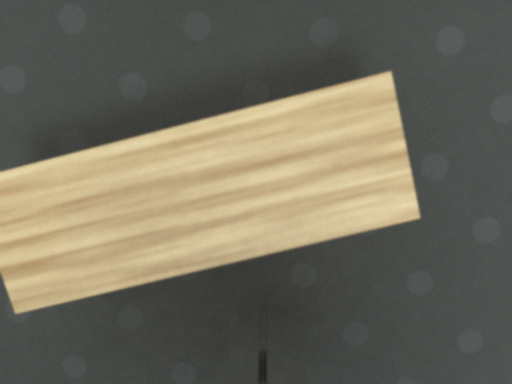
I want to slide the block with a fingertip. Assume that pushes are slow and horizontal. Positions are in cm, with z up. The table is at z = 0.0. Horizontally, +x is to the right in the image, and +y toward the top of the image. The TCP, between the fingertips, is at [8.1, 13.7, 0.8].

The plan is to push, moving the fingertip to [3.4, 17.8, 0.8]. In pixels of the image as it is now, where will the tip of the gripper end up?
[108, 190]

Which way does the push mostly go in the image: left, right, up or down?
left

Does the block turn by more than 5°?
Yes.

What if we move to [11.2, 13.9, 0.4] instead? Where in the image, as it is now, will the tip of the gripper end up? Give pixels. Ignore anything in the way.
[357, 307]

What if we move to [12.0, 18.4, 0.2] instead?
[388, 168]

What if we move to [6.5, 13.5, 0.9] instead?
[213, 325]
